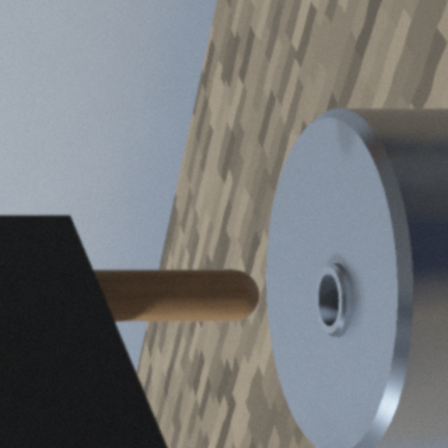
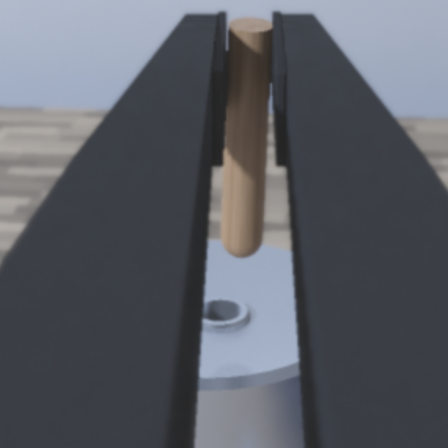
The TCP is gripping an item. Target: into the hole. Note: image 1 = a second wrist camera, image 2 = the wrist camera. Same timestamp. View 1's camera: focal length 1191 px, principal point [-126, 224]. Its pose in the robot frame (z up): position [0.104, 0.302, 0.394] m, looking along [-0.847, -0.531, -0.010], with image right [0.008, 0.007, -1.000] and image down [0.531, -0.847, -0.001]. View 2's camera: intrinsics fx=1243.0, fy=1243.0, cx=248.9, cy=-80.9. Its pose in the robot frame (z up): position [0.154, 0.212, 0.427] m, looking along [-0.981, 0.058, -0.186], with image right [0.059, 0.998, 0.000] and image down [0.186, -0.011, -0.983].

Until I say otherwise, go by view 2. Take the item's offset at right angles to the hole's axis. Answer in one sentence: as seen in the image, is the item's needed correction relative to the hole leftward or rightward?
Its needed correction is leftward.
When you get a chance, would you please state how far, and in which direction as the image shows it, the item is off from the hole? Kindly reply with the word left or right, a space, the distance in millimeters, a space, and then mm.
right 3 mm
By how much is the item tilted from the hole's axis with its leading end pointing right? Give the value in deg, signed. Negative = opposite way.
-2
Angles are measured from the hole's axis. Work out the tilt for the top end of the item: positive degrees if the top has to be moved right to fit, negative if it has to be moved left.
-2°
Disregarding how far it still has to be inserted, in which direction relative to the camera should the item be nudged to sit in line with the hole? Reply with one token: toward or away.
away
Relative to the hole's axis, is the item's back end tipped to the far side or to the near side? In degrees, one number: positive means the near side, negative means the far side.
3
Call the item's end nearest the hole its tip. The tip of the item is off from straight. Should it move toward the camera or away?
toward
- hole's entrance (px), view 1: [328, 299]
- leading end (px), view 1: [257, 294]
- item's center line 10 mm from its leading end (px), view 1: [174, 295]
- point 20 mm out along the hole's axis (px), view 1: [165, 299]
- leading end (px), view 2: [241, 255]
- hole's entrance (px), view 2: [219, 310]
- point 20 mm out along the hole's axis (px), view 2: [219, 182]
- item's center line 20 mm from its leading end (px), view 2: [246, 125]
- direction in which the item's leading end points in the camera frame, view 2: [-0.04, 0.97, 0.24]
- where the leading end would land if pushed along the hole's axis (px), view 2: [241, 320]
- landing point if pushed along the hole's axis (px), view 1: [342, 294]
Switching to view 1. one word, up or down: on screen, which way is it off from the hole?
up
